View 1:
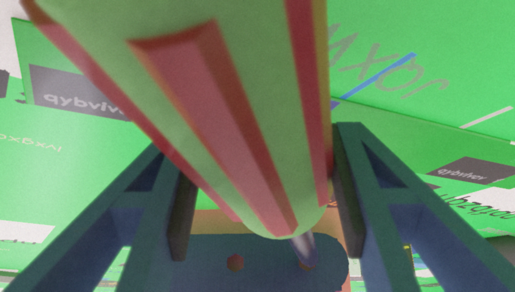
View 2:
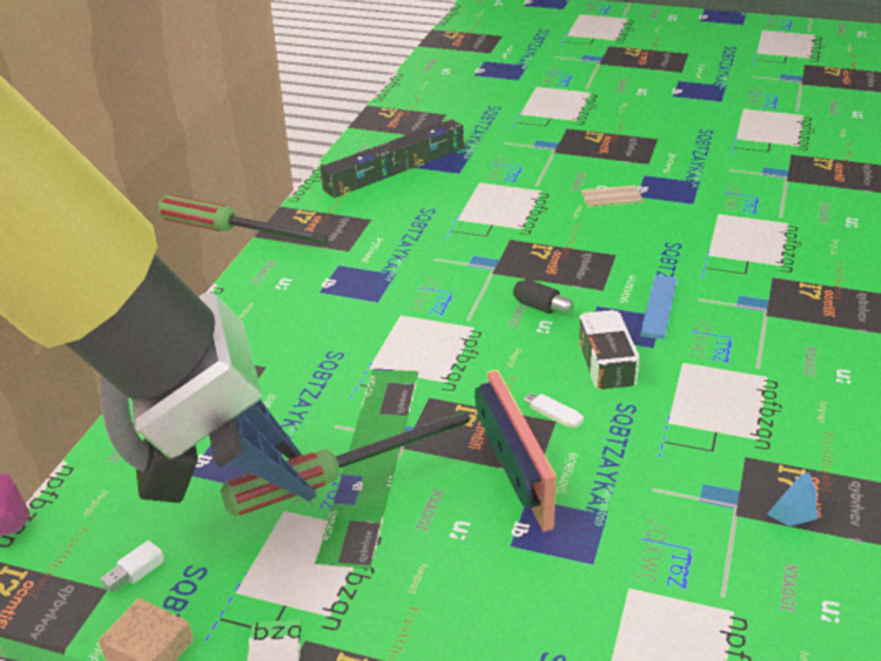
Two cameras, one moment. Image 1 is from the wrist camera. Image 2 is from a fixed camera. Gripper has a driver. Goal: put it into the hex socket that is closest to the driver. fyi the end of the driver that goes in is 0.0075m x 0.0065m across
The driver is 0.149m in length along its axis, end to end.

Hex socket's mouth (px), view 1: [307, 261]
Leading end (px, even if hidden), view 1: [309, 258]
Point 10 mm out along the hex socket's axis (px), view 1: [309, 257]
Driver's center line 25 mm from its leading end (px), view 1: [304, 246]
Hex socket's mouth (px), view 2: [483, 413]
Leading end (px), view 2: [467, 417]
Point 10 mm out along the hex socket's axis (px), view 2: [467, 417]
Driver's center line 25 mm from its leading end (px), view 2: [429, 430]
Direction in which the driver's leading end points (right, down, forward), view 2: [0.90, -0.28, 0.34]
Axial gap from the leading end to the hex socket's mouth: 9.9 mm
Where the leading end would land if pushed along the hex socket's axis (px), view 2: [483, 413]
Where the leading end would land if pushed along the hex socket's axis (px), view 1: [307, 262]

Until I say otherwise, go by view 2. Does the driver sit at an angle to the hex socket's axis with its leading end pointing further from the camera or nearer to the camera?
Further

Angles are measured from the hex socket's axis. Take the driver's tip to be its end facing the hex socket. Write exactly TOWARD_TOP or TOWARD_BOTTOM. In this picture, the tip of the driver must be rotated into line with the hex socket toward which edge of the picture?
TOWARD_BOTTOM

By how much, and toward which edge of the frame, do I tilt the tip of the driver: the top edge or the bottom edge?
6° toward the bottom edge
